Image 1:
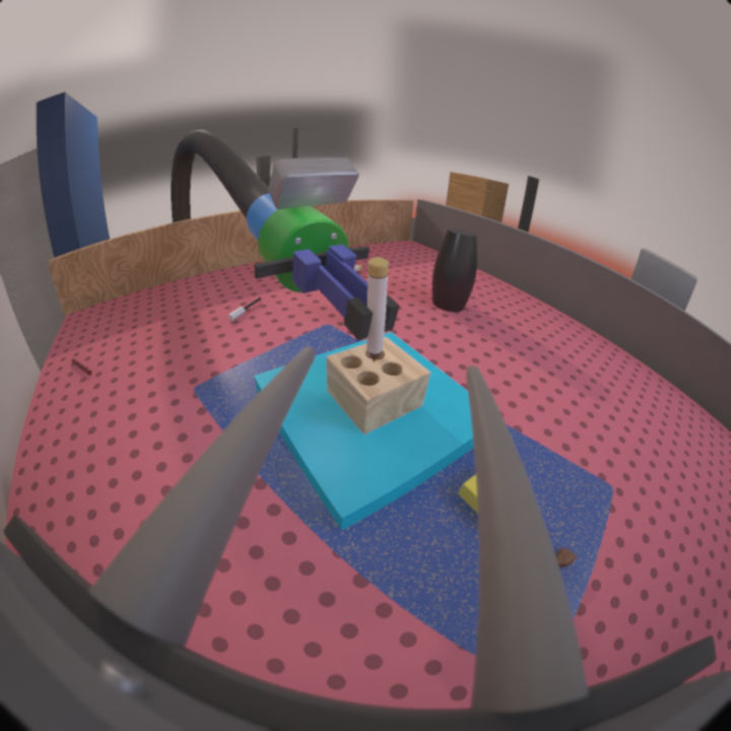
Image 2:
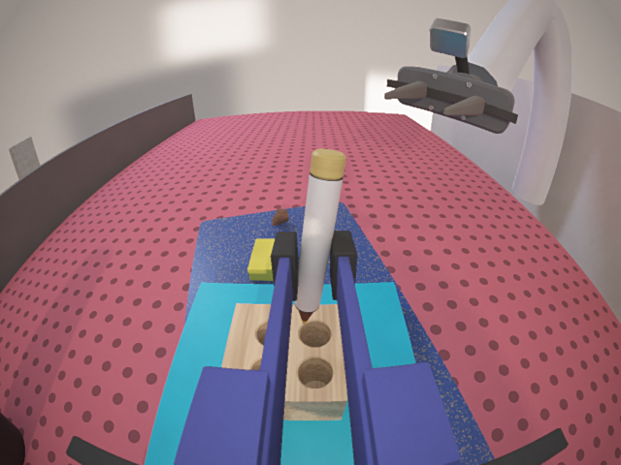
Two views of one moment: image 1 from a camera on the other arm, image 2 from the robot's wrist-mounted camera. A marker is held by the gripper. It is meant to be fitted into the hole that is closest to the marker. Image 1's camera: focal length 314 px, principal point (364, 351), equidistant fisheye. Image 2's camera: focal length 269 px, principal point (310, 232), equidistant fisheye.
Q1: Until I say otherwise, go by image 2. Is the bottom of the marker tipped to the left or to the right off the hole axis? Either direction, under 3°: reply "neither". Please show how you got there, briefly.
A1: Bottom at (303, 323)
50 mm back along its center line: (316, 241)
If it were straight, that would be at (299, 248)
The difference has a component of 17.4 px to the right
At about 2.53 px/mm, that's 17.4 / 2.53 = 6.9 mm
Its top leans asin(6.9 / 50) = 8° that way, so its bottom points to the left
So: Left
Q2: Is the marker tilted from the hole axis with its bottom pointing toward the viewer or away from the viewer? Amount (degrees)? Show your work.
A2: Bottom at (303, 323)
50 mm back along its center line: (316, 241)
If it were straight, that would be at (299, 248)
The difference has a component of 7.8 px away from the viewer
At about 1.57 px/mm, that's 7.8 / 1.57 = 5.0 mm
Its top leans asin(5.0 / 50) = 6° that way, so its bottom points toward the viewer
So: Toward, 6°
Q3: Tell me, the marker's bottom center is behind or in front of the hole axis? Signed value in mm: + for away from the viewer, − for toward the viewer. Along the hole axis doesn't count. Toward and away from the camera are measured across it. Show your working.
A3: Image 2: bottom at (303, 323), hole at (315, 333)
Image 1: bottom at (374, 362), hole at (368, 377)
Let g be the gap along the axis, d the offset away from image 2's camera, and s the offset to the right in image 2
s ≈ -5.8 mm
In image 2 it looks 5.2 mm out along the axis: 0.54 g + 0.84 d + 0.03 s = 5.2
In image 1 it looks 12.4 mm out along the axis: 0.77 g - 0.49 d - 0.41 s = 12.4
Solving: g = 12.1 mm, d = -1.4 mm
So: -1.4
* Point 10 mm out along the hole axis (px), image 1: (369, 367)
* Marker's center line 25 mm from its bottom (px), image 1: (375, 338)
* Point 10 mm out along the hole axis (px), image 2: (315, 323)
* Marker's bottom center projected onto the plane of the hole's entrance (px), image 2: (304, 335)
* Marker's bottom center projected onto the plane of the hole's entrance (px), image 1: (372, 374)
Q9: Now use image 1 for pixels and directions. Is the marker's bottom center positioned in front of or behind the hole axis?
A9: Behind
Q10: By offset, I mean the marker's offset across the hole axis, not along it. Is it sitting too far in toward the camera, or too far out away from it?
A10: Too far out away from it
